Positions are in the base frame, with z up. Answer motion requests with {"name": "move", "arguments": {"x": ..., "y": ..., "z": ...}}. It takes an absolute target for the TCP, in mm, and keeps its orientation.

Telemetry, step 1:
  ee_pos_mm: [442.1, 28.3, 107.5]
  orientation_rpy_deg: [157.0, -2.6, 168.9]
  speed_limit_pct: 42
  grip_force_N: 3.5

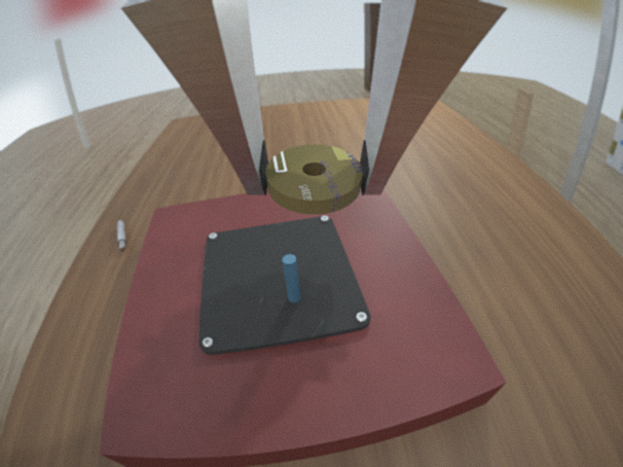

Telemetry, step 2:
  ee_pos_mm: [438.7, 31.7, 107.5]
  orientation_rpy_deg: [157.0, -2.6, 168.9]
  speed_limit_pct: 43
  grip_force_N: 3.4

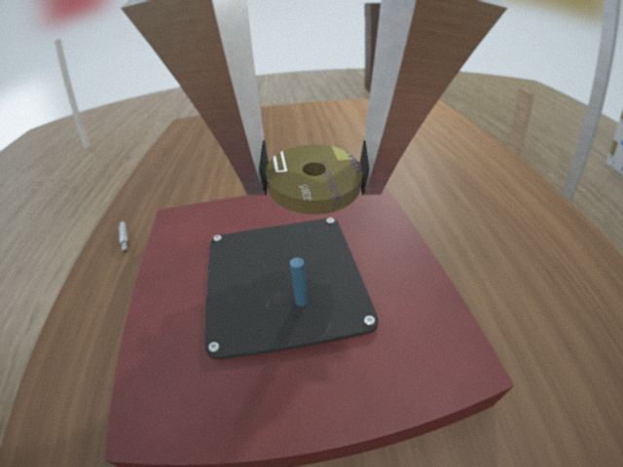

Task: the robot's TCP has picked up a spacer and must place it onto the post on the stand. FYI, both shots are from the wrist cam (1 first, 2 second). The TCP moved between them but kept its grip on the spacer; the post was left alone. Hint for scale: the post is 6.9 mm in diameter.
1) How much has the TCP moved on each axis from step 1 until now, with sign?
[-3.4, 3.4, 0.0]
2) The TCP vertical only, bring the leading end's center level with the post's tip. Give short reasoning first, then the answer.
Now at [438.7, 31.7, 107.5]
Move by [0.0, 0.0, -44.6]
x: 438.7 + 0.0 = 438.7
y: 31.7 + 0.0 = 31.7
z: 107.5 - 44.6 = 62.9
So: {"name": "move", "arguments": {"x": 438.7, "y": 31.7, "z": 62.9}}
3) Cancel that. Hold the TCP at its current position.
{"name": "move", "arguments": {"x": 438.7, "y": 31.7, "z": 107.5}}
